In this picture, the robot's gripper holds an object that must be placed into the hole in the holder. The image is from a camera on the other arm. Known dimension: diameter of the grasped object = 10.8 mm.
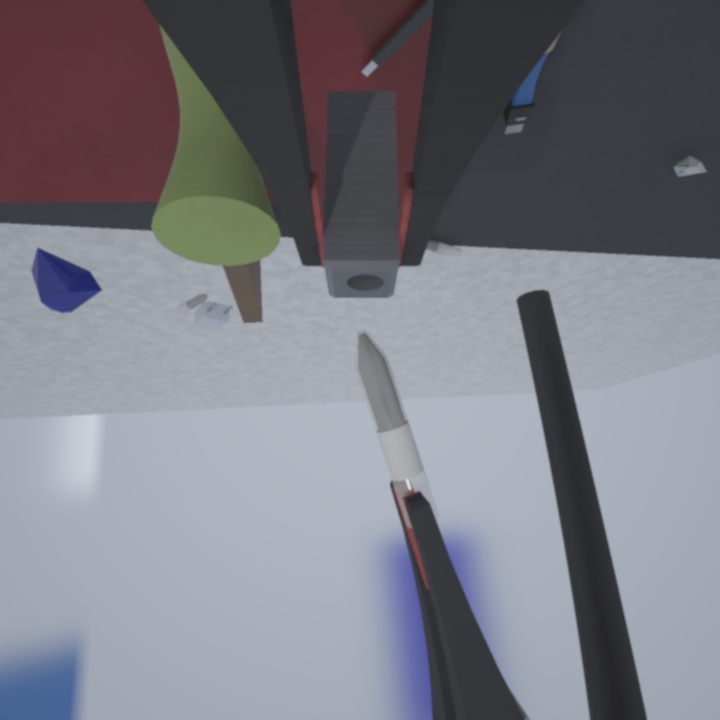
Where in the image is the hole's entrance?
[365, 282]

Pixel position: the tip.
[361, 331]

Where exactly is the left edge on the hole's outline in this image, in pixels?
[346, 283]

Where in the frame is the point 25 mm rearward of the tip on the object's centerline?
[385, 406]

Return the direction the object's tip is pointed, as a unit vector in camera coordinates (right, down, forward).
[-0.31, -0.95, -0.04]

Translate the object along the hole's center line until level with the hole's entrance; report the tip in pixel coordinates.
[361, 292]

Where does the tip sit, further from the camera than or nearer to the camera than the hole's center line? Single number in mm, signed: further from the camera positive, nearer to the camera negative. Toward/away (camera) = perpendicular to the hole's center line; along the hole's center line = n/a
7.1

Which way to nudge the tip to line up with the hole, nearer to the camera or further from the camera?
nearer

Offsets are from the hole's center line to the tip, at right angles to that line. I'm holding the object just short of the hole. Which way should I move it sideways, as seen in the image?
Right.

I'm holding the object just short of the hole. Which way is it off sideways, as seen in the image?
Left.

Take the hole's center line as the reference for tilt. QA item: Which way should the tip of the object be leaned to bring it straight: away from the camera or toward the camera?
The tip should be leaned 18° away from the camera.

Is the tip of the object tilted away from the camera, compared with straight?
No

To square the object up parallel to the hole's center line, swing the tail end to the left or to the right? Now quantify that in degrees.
18 deg left
